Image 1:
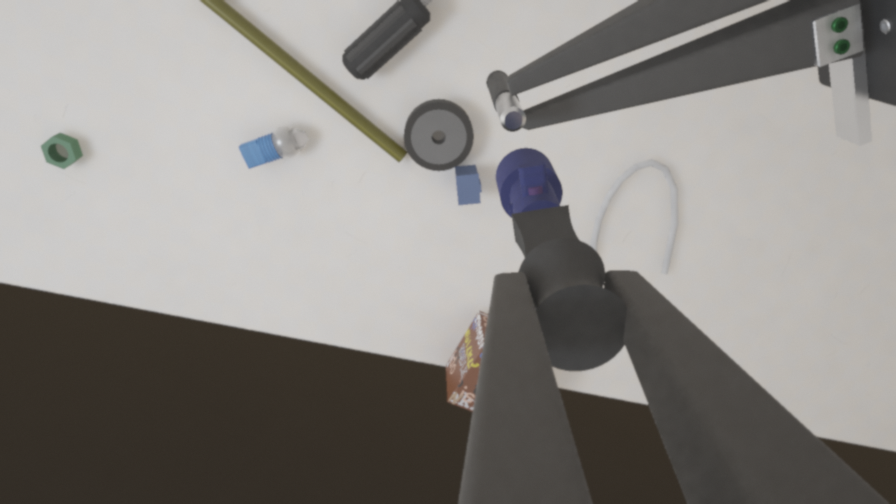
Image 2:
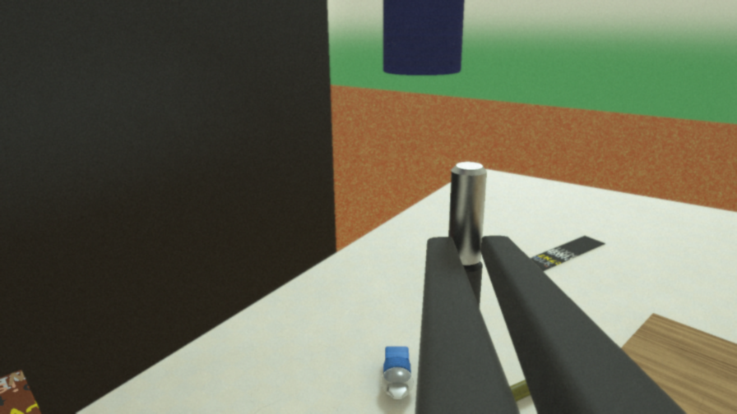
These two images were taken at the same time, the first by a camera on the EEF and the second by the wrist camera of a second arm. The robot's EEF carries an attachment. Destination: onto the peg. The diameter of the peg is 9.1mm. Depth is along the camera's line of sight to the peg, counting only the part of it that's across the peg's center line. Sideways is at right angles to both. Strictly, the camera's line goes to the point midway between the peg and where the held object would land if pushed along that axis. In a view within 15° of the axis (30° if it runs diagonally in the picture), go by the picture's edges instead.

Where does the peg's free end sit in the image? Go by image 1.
(513, 120)
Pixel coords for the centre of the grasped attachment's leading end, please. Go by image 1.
(524, 175)
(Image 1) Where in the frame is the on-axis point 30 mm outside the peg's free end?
(522, 143)
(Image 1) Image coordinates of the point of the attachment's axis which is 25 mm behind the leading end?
(534, 202)
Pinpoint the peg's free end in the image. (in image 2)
(469, 165)
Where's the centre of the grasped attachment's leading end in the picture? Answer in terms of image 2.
(421, 71)
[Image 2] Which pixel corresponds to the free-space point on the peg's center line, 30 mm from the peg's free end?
(476, 43)
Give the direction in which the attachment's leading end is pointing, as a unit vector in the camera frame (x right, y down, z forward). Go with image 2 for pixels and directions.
[0.01, 0.94, 0.34]
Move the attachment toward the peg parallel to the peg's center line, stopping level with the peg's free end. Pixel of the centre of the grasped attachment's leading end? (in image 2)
(419, 163)
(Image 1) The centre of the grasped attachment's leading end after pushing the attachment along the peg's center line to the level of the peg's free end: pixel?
(517, 154)
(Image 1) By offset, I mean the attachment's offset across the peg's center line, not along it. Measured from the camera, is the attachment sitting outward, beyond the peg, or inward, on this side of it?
Outward
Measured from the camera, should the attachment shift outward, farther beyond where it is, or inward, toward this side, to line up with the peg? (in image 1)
Inward
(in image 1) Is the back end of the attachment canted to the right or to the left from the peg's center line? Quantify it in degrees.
0 degrees
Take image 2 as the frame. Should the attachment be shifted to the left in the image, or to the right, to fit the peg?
It should be shifted to the right.
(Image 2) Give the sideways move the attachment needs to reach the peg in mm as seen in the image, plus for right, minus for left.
+12.8 mm
